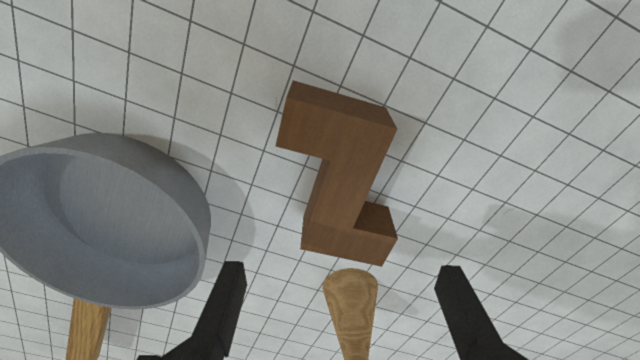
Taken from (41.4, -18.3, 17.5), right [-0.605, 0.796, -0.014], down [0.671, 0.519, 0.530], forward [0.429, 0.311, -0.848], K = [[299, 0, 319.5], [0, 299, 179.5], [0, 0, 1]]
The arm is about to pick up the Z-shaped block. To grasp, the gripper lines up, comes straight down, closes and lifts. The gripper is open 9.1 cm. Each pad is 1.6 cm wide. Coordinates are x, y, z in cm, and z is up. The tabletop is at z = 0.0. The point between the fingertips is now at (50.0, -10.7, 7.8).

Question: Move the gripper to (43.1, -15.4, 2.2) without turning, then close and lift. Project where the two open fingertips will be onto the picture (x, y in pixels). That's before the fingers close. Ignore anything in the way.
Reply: (258, 66) and (444, 69)

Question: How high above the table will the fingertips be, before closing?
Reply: 2.2 cm

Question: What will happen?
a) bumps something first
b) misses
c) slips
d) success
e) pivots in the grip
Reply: b

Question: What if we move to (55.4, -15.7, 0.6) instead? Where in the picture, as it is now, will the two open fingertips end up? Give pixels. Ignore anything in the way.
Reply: (168, 204) and (296, 206)
